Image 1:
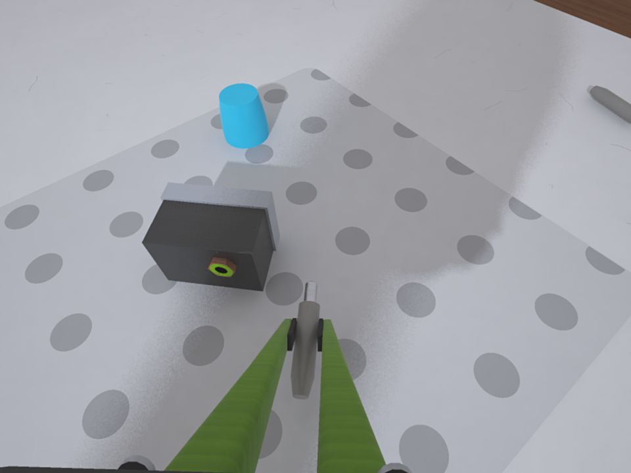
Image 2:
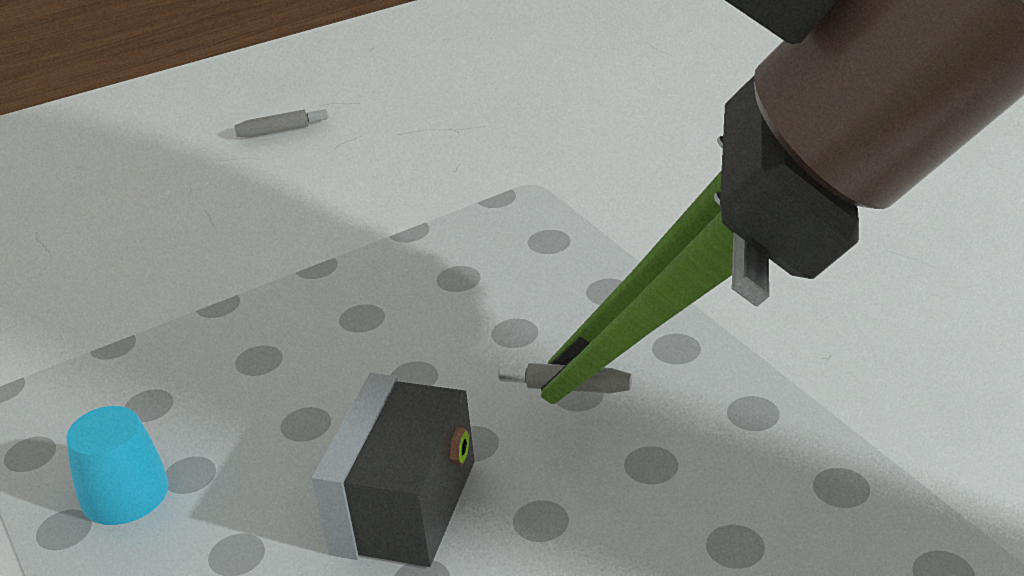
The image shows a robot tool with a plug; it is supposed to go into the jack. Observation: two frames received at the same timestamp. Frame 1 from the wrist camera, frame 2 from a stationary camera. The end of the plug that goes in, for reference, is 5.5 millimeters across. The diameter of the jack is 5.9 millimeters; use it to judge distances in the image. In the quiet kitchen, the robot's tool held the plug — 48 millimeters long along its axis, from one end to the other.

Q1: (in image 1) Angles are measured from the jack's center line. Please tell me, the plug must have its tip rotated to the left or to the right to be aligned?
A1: To the right.
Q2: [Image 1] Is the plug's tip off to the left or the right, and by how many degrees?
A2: The left, 3°
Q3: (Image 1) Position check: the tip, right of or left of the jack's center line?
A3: Right
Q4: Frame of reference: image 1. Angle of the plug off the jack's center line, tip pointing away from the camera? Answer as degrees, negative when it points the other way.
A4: 2
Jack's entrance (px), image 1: (221, 270)
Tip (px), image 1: (311, 283)
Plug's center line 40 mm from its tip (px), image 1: (302, 375)
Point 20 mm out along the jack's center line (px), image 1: (207, 310)
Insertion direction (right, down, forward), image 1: [0.15, -0.80, 0.58]
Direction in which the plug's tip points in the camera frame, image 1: [0.08, -0.79, 0.60]
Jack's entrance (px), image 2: (463, 447)
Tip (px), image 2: (499, 373)
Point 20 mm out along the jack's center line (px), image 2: (521, 455)
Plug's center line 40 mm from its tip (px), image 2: (608, 380)
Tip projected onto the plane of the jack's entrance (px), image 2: (498, 373)
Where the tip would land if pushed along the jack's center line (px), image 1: (311, 282)
